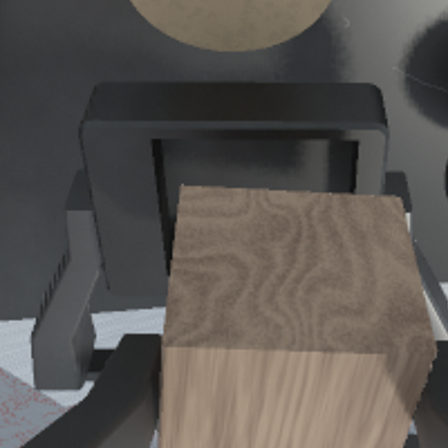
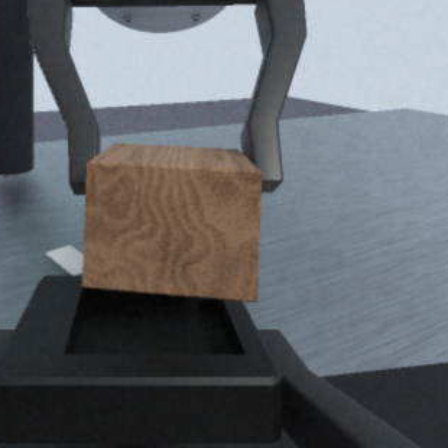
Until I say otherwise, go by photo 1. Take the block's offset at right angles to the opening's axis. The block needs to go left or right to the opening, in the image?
Left
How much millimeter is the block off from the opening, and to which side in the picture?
6.8 mm to the right
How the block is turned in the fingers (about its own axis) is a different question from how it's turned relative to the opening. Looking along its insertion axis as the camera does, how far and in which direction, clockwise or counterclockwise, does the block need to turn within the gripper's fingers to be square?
It needs to turn 6° counterclockwise in the fingers.
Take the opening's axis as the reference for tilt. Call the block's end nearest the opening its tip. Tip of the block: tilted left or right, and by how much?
Left by 2°
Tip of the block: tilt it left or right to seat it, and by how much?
Right by 2°
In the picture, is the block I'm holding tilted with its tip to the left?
Yes
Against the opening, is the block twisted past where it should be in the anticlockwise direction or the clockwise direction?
clockwise
